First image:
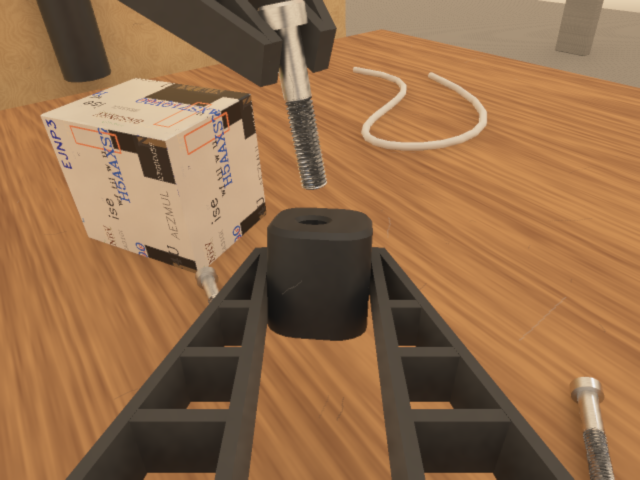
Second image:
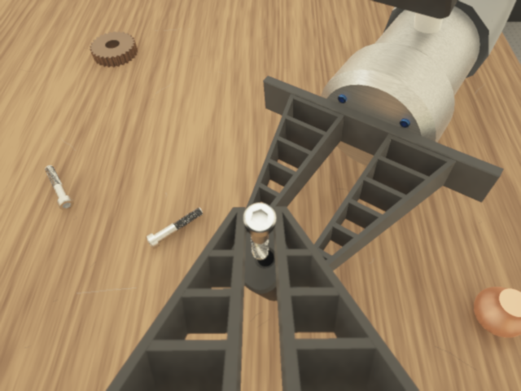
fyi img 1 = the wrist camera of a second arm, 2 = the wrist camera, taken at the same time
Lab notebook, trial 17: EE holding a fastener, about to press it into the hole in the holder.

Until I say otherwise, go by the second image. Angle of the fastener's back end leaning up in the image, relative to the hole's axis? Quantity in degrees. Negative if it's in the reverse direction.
1
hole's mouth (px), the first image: (313, 219)
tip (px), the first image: (314, 185)
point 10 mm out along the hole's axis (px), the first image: (314, 176)
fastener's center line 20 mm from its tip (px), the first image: (297, 95)
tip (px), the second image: (260, 251)
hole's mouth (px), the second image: (265, 257)
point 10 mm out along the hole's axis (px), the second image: (258, 251)
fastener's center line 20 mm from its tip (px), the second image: (259, 235)
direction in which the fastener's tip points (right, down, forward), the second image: [0.00, 0.40, 0.92]
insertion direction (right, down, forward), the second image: [0.26, 0.36, 0.90]
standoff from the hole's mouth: 0.81 cm
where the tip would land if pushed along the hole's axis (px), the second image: (265, 256)
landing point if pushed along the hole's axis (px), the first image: (313, 220)
